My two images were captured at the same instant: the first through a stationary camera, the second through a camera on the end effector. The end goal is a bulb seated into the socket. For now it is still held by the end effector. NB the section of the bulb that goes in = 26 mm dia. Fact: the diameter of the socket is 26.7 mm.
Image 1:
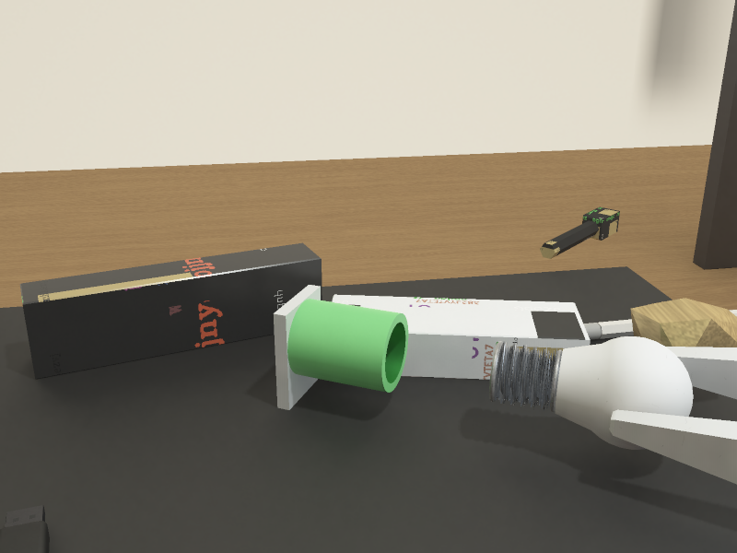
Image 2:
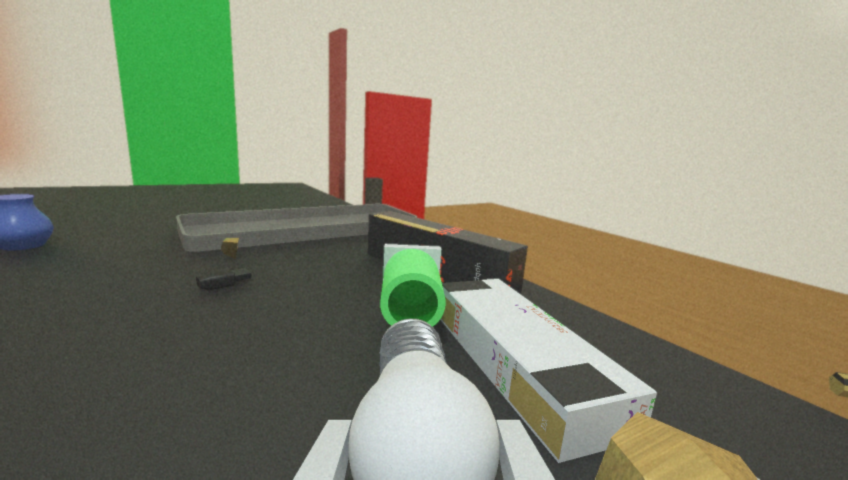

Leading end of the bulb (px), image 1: (494, 371)
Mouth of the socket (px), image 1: (395, 352)
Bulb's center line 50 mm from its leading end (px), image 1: (621, 390)
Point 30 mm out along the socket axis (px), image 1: (463, 364)
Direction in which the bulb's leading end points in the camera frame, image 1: [-0.95, -0.12, 0.29]
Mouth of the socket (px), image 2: (413, 303)
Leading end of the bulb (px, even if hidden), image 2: (410, 344)
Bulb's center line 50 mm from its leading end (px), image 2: (422, 431)
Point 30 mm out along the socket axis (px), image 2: (414, 331)
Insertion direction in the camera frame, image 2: [-0.05, -0.27, 0.96]
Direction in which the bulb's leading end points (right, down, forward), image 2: [-0.11, -0.27, 0.96]
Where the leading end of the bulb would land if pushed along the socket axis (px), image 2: (408, 301)
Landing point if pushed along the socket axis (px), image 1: (393, 353)

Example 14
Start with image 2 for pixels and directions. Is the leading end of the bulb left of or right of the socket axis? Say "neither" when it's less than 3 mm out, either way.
neither

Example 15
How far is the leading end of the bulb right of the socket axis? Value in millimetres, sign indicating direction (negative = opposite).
-2.2

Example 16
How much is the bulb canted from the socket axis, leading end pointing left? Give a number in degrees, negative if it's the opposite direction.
3

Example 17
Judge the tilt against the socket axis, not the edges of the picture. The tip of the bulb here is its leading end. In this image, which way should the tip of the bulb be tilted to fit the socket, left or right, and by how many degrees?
Right, 3 degrees

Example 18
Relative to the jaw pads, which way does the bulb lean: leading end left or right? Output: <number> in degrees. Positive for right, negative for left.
-6

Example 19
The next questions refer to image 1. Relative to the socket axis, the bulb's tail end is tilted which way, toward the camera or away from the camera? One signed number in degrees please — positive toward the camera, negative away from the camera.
-3

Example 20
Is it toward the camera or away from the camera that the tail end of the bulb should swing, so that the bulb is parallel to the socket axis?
Toward
